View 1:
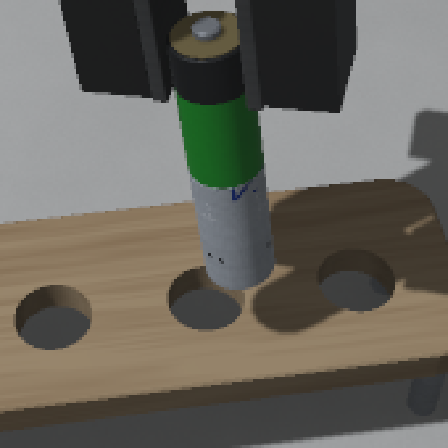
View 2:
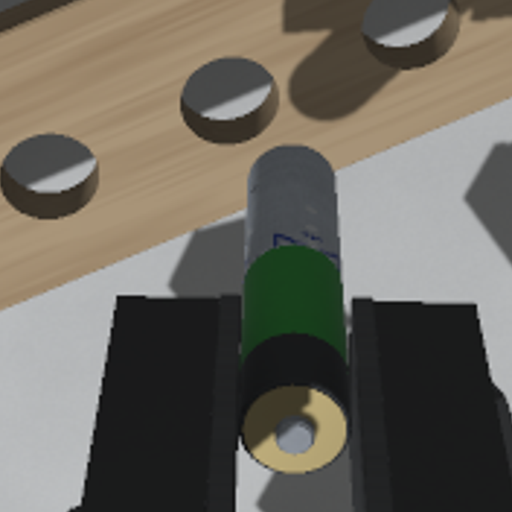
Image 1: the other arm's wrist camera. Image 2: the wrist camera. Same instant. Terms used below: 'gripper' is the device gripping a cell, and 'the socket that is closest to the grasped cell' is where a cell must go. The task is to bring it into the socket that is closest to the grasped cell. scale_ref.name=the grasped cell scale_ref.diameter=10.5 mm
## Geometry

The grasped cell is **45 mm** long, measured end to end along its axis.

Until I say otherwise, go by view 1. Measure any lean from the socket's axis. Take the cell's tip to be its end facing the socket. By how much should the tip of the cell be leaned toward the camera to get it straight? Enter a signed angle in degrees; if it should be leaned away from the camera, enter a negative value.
-4°

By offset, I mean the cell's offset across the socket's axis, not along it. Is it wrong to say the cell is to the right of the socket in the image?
No

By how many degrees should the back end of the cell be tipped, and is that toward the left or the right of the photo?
7°, toward the right.

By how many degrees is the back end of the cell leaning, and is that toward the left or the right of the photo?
7°, toward the left.

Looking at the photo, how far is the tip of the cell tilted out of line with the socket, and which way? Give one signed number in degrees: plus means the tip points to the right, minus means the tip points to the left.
7°

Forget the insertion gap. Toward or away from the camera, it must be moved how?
Away from the camera

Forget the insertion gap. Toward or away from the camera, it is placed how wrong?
Too much toward the camera

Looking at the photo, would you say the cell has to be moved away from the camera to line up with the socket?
Yes
